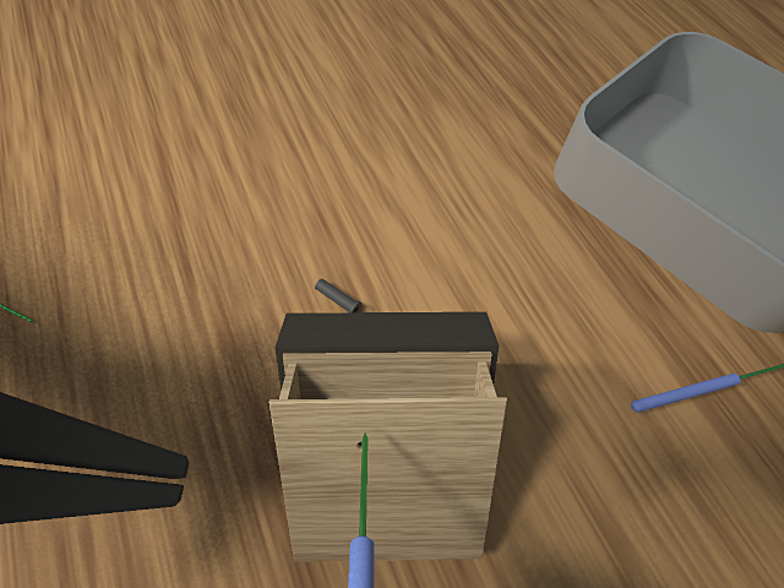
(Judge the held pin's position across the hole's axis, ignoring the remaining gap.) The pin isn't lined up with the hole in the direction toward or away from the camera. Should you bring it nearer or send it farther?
Farther

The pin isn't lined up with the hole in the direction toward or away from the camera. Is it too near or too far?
Too near

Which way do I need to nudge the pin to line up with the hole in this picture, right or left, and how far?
Left, 0.8 mm
